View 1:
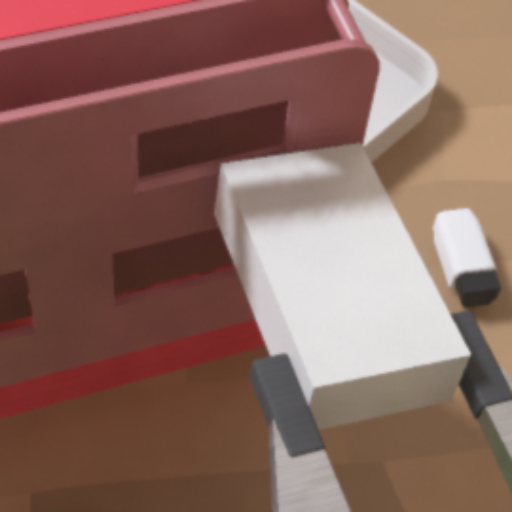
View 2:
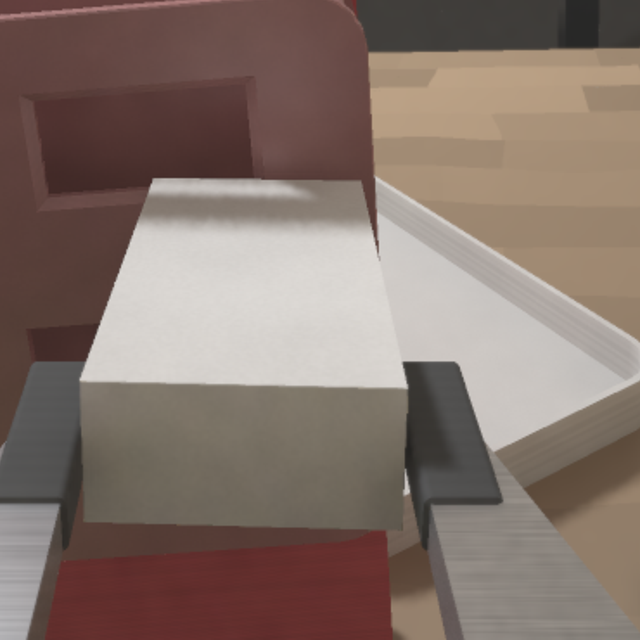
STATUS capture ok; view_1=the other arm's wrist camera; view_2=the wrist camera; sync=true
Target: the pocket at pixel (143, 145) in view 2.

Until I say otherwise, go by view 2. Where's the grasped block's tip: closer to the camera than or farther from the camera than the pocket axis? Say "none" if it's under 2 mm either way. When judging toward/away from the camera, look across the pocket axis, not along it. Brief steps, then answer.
View 2: leading end at (256, 226), pocket at (143, 145)
View 1: leading end at (286, 178), pocket at (215, 146)
Let g be the gap along the axis, d the offset away from view 2's camera, and s the offset to the right in view 2
s ≈ 22.6 mm
In view 2 it looks 10.3 mm out along the axis: 0.41 g + 0.9 d - 0.13 s = 10.3
In view 1 it looks 15.1 mm out along the axis: 0.82 g + 0.52 d + 0.26 s = 15.1
Solving: g = 2.7 mm, d = 13.5 mm
=> farther
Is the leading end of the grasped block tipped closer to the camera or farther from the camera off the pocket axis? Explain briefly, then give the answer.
If it were straight, the grasped block would be seen about 28° from end-on
It's seen about 22° from end-on
Its back end leans 28 - 22 = 6° closer to the camera, so its leading end points farther from the camera
=> farther
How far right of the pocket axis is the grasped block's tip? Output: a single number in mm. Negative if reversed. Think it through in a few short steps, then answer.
Leading end at (256, 226), pocket at (143, 145)
Gap along the axis ≈ 2.8 mm
Pushed straight in, it lands at (256, 219)
Its miss has a component of 119.2 px right
Scale that way ≈ 5.28 px/mm
Offset = 119.2 / 5.28 = 22.6 mm
=> 22.6
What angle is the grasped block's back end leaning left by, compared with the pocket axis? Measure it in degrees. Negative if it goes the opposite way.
3
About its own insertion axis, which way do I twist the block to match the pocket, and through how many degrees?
Counterclockwise, through 5 degrees.
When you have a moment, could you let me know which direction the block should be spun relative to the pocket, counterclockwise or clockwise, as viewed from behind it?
Counterclockwise
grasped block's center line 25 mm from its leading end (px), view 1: (318, 247)
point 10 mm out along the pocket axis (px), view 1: (228, 176)
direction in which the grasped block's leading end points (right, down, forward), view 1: [-0.31, -0.73, 0.62]
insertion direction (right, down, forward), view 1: [-0.33, -0.79, 0.52]
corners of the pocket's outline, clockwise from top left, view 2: (30, 104), (245, 86), (254, 184), (46, 201)
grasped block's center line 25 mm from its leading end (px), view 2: (253, 286)
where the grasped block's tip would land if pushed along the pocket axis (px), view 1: (283, 169)
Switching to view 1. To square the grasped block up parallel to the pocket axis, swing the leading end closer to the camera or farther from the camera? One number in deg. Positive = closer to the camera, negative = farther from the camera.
6
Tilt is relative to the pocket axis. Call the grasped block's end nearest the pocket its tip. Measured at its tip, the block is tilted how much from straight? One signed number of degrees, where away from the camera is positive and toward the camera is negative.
+6°
